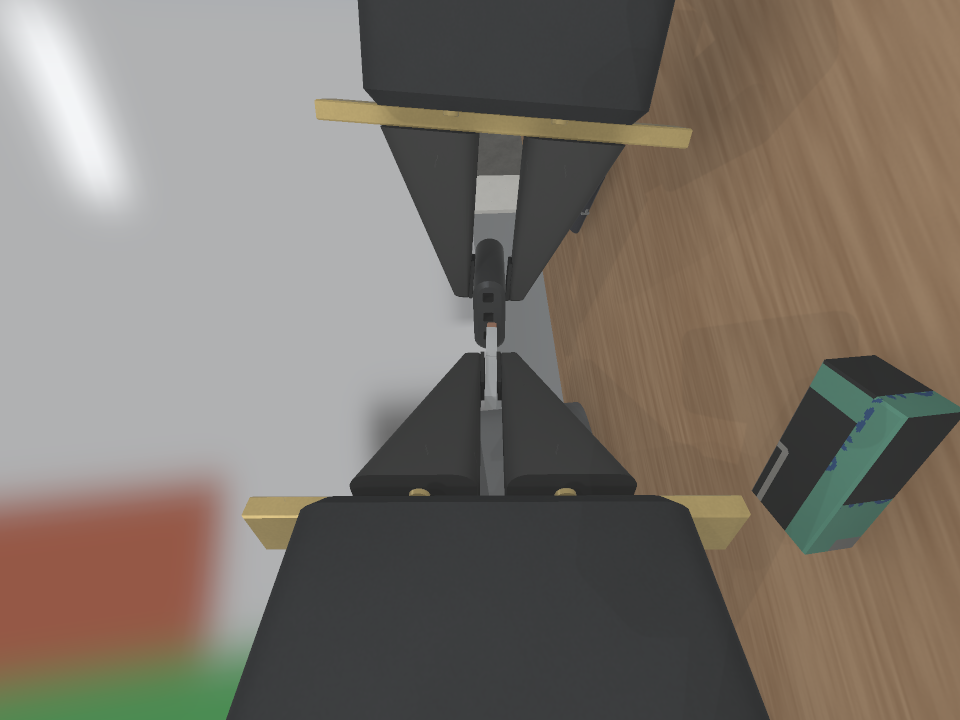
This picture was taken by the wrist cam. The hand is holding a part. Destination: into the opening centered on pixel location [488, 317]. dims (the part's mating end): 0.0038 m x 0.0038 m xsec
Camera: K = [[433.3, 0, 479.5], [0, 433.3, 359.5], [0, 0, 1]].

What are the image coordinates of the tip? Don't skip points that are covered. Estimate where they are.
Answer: x=491, y=326
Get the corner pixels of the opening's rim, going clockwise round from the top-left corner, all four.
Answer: x=483, y=312, x=493, y=312, x=493, y=321, x=483, y=321
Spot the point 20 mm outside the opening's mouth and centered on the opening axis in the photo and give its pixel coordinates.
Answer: x=488, y=348
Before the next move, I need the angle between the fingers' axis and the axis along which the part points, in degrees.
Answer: 1
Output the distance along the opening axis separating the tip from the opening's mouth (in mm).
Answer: 0.2
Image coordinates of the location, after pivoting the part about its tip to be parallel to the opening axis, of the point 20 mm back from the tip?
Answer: x=491, y=357
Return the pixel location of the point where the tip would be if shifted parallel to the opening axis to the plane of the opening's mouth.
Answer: x=491, y=325
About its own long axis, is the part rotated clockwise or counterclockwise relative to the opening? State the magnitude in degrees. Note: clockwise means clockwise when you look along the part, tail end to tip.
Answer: Unclear from this view: probably between 20 degrees clockwise and 11 degrees counterclockwise. A closer look or another angle would help.
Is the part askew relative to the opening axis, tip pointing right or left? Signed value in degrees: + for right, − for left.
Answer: +1
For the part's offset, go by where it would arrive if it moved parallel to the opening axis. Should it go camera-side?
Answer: Yes.
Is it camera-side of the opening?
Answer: No.
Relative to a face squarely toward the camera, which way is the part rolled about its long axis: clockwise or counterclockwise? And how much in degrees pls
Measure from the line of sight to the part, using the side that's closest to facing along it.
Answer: Unclear from this view: probably between 27 degrees clockwise and 4 degrees counterclockwise. A closer look or another angle would help.
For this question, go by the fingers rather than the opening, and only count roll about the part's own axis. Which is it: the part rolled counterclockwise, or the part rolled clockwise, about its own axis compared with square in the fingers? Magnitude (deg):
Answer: Hard to tell from this view: somewhere between 25 degrees clockwise and 6 degrees counterclockwise. I'd look again from closer, or from another side.
